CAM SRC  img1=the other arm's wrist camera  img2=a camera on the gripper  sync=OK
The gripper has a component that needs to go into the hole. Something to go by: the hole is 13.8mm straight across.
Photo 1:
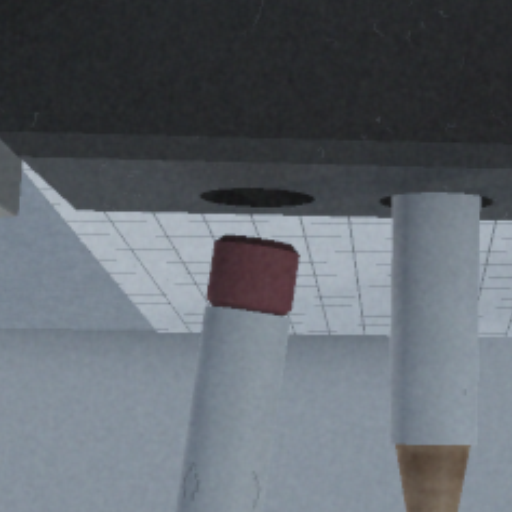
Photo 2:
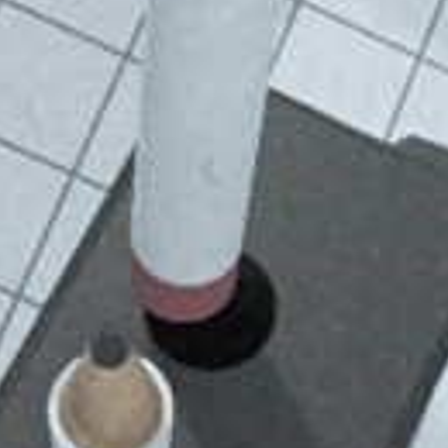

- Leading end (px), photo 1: [258, 240]
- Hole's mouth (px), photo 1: [257, 198]
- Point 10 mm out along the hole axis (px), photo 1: [255, 281]
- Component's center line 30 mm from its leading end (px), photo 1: [222, 483]
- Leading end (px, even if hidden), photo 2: [181, 277]
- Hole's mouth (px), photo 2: [210, 306]
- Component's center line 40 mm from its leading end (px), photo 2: [207, 56]
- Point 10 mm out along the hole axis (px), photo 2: [214, 273]
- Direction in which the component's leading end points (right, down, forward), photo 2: [-0.07, 0.40, 0.91]
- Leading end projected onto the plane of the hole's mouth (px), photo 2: [180, 293]
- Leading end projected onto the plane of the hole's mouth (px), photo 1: [259, 202]
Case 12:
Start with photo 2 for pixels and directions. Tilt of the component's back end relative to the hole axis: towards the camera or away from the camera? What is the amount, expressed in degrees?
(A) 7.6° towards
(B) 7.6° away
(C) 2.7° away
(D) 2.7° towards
B
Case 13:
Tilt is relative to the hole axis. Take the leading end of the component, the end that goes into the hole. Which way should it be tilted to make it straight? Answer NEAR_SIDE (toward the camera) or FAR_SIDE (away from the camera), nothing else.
FAR_SIDE
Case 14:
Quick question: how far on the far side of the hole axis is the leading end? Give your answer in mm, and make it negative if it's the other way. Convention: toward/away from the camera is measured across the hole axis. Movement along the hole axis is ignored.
1.1
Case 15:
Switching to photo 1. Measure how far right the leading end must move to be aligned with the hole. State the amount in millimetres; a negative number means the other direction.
-0.2
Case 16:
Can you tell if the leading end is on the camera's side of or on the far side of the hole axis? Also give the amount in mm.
Far side, 3.4 mm
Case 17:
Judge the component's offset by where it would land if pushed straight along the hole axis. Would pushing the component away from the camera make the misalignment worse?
Yes
